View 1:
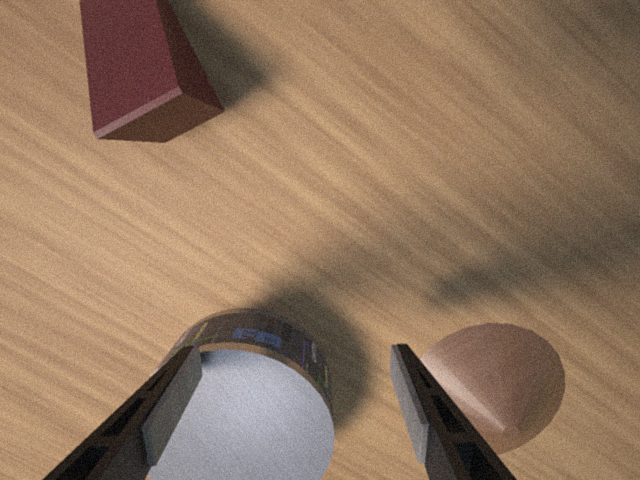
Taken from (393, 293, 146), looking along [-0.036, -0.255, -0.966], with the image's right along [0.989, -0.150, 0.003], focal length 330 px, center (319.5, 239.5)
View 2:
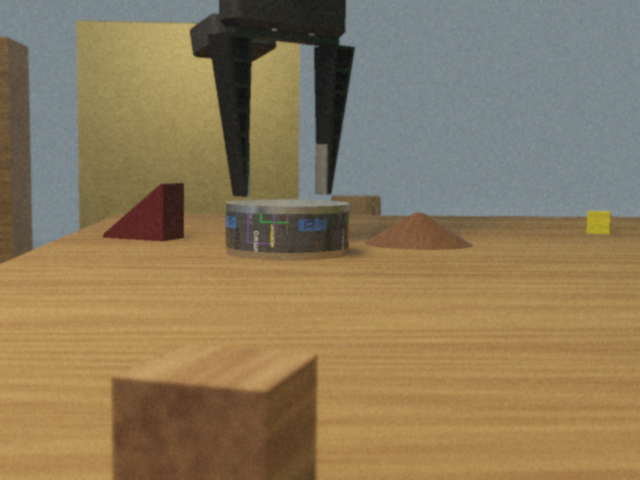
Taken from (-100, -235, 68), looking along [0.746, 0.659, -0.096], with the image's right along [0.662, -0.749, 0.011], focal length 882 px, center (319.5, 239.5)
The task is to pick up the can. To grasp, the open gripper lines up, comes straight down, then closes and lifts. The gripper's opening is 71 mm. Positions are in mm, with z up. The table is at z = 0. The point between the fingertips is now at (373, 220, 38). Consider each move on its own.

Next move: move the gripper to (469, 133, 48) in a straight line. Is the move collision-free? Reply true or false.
true

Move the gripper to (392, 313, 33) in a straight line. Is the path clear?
No

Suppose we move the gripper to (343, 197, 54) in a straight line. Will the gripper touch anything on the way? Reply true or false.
false

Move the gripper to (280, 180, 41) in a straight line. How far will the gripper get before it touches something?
All the way
